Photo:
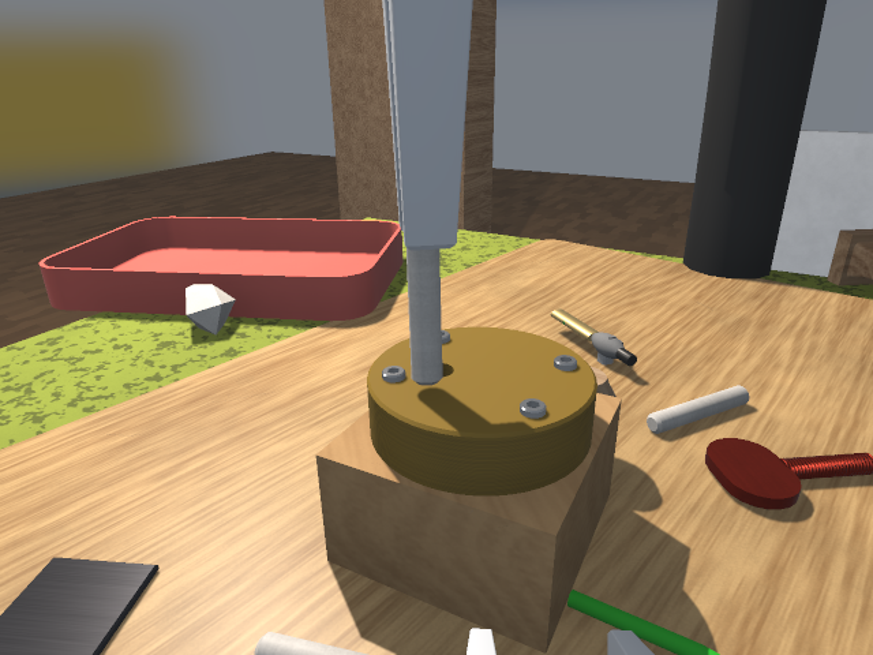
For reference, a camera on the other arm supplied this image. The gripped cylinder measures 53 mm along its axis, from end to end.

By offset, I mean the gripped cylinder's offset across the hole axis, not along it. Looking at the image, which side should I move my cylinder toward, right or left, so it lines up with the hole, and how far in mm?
Right, 3.1 mm

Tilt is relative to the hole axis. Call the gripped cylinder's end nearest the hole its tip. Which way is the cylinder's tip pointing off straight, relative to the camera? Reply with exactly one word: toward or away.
toward

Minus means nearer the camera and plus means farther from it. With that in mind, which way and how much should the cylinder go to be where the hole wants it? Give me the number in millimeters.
+12.1 mm
